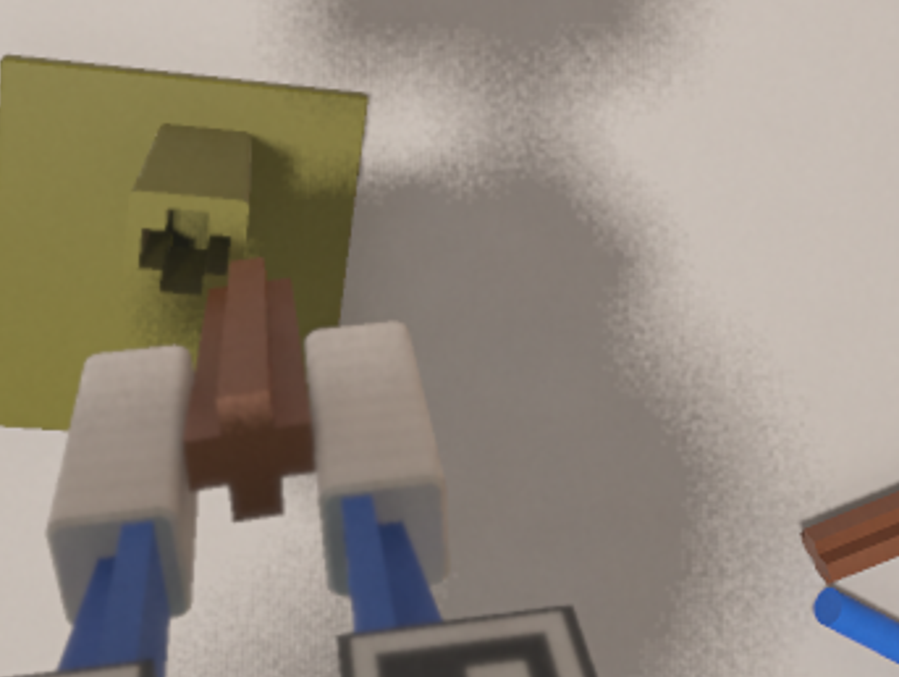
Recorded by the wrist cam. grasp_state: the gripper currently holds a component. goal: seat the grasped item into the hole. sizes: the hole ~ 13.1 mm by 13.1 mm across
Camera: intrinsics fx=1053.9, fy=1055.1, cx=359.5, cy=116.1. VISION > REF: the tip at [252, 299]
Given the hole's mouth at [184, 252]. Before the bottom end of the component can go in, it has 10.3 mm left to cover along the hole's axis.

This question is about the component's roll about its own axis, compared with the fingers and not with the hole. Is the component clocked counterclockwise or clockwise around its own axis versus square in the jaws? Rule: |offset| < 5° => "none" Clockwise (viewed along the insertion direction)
none
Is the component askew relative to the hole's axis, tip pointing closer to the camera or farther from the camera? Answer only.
farther
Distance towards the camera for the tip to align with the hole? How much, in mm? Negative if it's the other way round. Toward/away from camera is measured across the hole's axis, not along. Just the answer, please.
2
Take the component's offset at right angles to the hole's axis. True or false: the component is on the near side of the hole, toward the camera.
False
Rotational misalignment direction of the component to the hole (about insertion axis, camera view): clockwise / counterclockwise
counterclockwise
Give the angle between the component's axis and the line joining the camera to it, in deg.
14.5°
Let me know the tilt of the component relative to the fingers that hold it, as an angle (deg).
18.2°
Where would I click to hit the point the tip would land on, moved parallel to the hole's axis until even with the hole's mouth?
[252, 273]
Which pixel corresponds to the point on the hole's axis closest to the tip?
[179, 277]
